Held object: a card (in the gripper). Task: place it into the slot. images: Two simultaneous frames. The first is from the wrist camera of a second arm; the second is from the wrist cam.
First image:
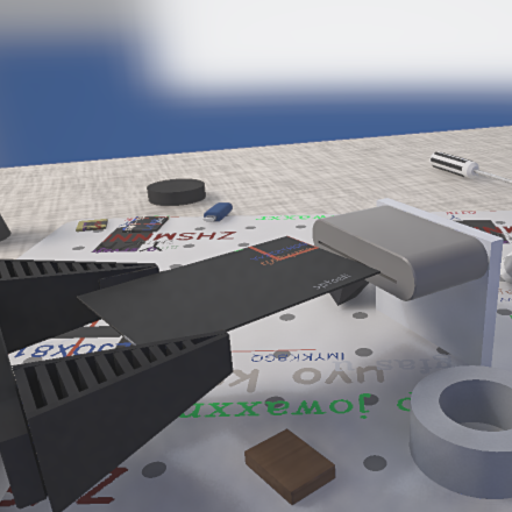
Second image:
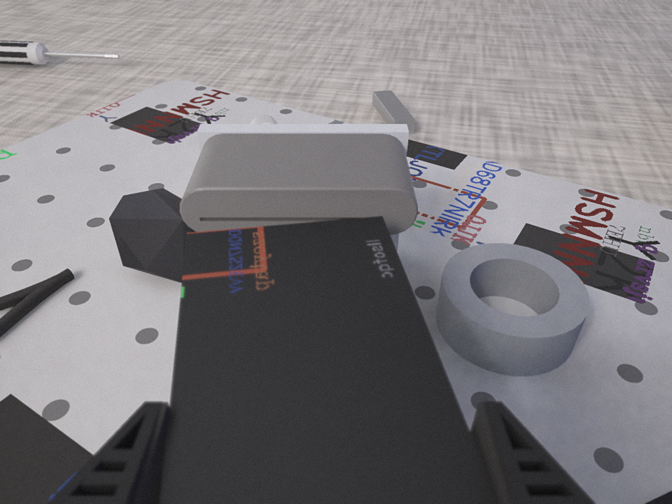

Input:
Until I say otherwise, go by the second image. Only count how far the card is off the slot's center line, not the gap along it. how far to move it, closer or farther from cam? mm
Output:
farther, 5.3 mm
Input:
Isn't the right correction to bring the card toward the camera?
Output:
No
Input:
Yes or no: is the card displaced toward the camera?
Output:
Yes
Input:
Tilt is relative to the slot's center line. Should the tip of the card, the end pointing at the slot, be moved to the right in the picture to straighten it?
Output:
Yes
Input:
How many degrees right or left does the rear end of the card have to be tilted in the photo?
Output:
9° left.
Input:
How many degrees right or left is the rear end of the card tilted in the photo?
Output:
9° right.
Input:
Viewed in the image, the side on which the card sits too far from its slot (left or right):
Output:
Left
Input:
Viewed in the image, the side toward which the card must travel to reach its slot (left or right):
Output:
Right
